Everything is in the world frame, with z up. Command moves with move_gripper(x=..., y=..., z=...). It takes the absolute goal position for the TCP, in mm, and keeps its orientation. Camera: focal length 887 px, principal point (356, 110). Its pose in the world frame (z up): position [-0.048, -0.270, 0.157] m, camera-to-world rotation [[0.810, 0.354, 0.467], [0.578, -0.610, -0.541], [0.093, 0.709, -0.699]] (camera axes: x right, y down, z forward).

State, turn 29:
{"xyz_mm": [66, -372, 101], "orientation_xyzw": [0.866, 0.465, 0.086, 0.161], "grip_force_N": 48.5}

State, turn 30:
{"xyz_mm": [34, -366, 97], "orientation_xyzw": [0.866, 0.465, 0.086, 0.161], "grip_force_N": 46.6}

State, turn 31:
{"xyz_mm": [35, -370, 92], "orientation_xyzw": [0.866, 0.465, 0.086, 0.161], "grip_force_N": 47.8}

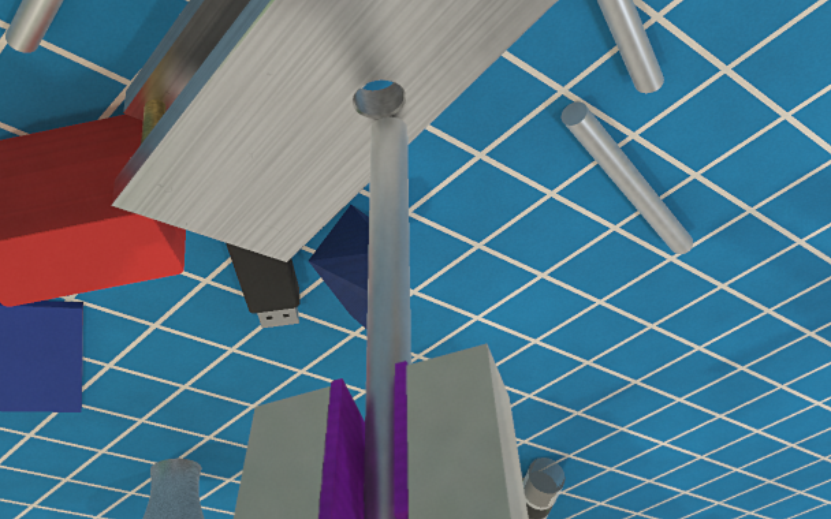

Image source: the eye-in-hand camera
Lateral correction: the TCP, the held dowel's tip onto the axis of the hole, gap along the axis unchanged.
move_gripper(x=30, y=-366, z=92)
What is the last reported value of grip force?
47.8 N
